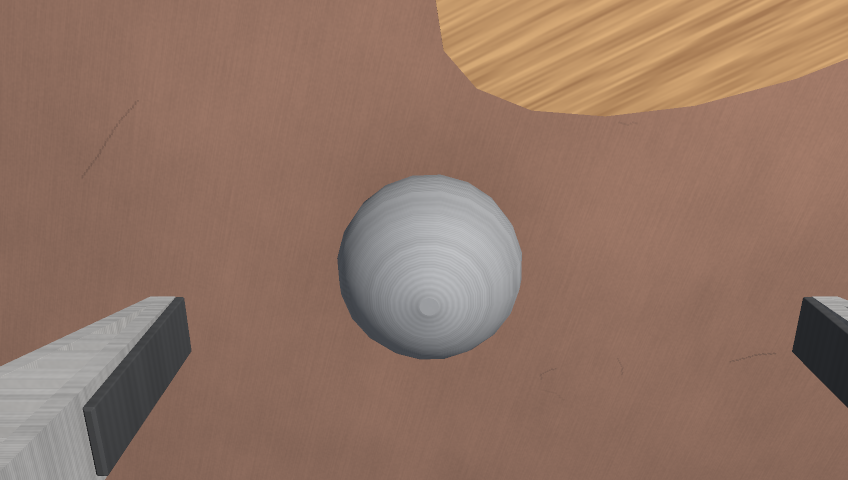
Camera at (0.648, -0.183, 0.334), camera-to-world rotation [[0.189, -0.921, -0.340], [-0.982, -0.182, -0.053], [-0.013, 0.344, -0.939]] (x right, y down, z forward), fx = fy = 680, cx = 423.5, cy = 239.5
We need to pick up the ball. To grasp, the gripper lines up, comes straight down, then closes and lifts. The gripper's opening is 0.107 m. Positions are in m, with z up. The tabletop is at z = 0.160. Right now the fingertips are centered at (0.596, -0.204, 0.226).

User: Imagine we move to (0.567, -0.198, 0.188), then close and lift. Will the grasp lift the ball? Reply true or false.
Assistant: false

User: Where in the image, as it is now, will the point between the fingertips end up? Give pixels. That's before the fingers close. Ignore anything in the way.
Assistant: (428, 351)

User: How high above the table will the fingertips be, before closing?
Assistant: 0.028 m

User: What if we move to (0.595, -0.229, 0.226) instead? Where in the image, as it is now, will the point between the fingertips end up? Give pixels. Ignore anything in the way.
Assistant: (628, 355)
